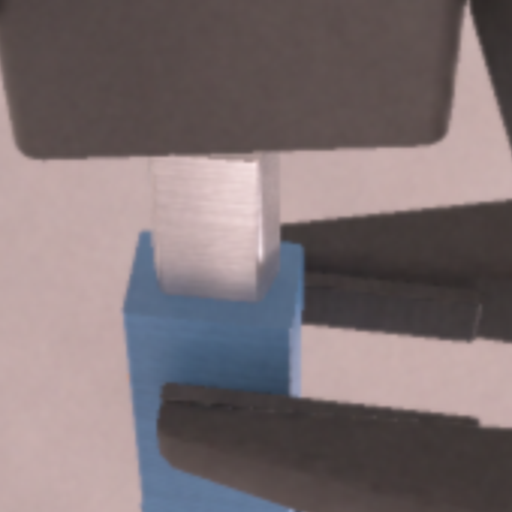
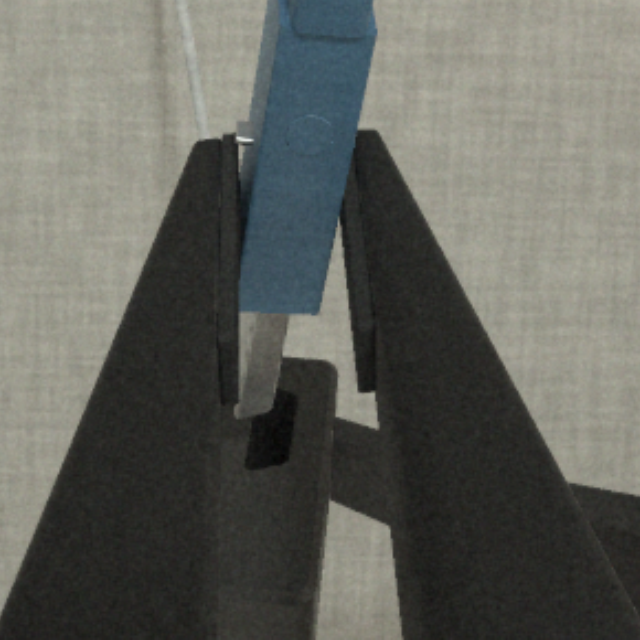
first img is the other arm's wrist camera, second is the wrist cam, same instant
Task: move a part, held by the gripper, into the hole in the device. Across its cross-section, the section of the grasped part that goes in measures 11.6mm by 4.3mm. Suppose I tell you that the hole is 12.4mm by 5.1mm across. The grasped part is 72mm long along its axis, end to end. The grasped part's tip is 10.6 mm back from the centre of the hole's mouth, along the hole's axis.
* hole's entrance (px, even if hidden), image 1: (166, 82)
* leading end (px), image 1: (208, 139)
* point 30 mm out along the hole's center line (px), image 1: (182, 288)
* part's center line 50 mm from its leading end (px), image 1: (222, 473)
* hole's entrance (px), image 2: (272, 424)
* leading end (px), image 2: (252, 378)
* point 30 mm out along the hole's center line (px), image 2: (280, 232)
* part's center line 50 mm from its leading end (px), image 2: (319, 16)
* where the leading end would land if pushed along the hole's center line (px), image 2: (251, 443)
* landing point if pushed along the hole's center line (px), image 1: (204, 58)

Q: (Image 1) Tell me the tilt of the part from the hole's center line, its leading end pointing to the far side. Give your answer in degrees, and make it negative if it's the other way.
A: 6.3

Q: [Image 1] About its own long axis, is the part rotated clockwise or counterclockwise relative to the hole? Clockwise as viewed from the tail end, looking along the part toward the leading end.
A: counterclockwise

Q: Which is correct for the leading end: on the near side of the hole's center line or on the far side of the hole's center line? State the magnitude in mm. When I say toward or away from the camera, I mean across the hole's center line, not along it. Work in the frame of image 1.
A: far side, 2.1 mm

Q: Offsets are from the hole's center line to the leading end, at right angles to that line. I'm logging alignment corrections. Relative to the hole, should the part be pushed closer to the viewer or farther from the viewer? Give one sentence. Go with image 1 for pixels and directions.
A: It should be pushed closer to the viewer.

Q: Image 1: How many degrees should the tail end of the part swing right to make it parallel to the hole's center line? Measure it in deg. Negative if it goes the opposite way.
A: 0.3

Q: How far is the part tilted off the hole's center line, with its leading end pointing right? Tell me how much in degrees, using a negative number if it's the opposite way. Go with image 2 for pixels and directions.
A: -6.2
